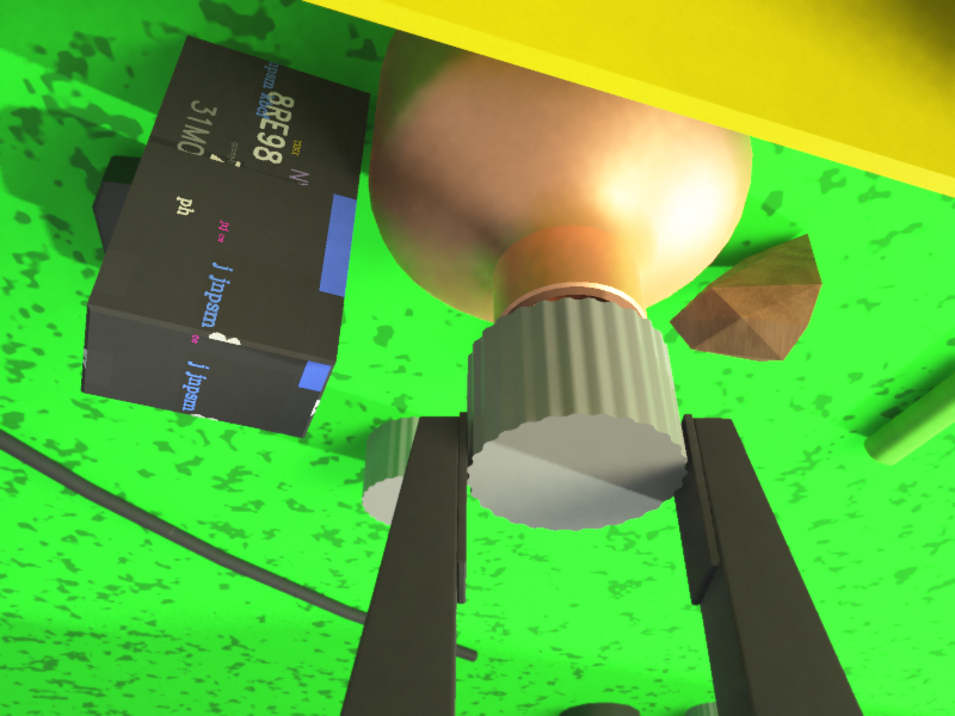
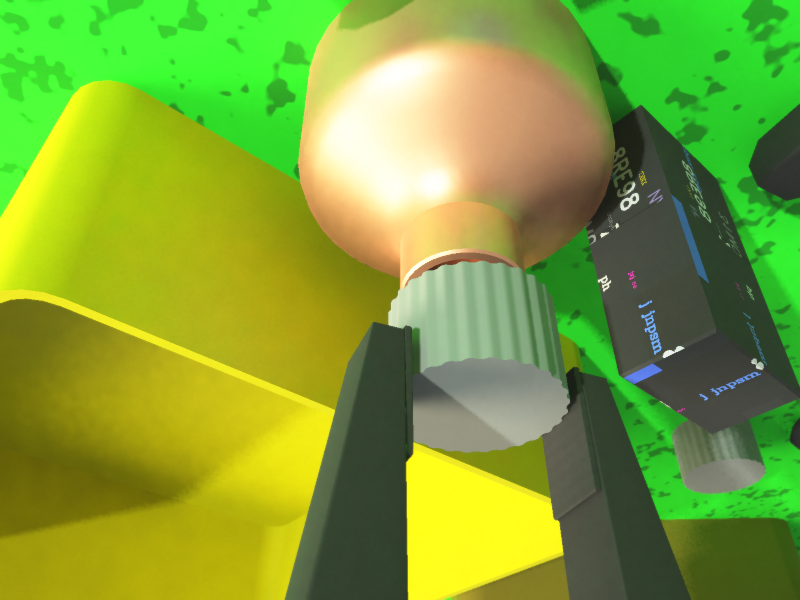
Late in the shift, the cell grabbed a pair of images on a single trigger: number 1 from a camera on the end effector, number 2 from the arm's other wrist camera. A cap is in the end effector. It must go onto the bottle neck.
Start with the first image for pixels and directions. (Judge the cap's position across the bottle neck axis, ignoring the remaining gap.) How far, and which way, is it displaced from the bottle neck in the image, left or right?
1.0 mm left

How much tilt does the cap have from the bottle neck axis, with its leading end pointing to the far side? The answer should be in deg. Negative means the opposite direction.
0

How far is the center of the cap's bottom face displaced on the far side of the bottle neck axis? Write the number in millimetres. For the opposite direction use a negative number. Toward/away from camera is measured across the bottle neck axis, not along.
0.2
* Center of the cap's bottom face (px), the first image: [566, 365]
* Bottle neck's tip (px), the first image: [570, 337]
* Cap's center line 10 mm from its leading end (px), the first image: [571, 420]
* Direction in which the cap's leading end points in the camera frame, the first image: [0.00, -0.77, 0.63]
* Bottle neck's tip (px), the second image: [463, 293]
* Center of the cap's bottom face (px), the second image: [470, 316]
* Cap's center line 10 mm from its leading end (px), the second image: [474, 361]
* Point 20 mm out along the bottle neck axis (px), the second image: [470, 384]
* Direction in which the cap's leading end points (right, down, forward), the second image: [0.00, -0.77, 0.63]
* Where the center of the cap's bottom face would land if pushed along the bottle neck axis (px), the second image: [469, 294]
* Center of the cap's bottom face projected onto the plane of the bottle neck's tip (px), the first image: [564, 339]
